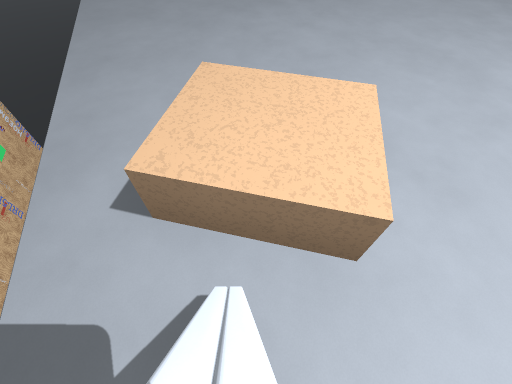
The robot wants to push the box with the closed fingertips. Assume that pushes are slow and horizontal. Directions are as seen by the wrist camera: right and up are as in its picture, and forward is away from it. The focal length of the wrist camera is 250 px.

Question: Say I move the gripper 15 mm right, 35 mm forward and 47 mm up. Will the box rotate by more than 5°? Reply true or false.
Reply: false

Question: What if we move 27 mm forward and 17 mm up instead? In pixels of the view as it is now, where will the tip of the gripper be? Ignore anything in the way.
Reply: (233, 247)

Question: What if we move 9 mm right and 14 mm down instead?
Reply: (247, 326)
